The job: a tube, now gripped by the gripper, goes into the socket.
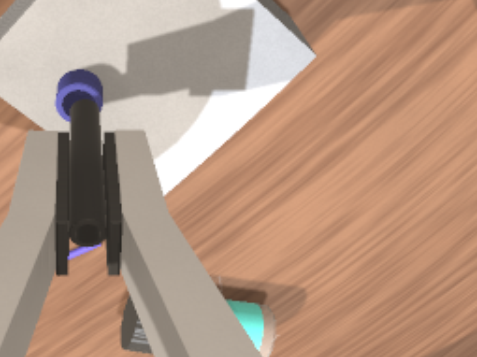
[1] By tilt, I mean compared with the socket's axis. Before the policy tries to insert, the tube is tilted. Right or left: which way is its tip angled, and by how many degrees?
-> Left, 2 degrees
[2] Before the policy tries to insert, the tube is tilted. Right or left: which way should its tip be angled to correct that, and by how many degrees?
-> Right, 2 degrees
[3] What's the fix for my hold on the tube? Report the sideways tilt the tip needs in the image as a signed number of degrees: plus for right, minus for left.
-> 2°
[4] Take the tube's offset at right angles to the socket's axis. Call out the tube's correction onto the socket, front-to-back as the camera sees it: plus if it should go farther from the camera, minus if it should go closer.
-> -1.8 mm
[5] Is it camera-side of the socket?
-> No.
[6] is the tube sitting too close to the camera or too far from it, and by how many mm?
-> too far from the camera, 1.8 mm
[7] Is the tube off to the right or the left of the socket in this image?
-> The right
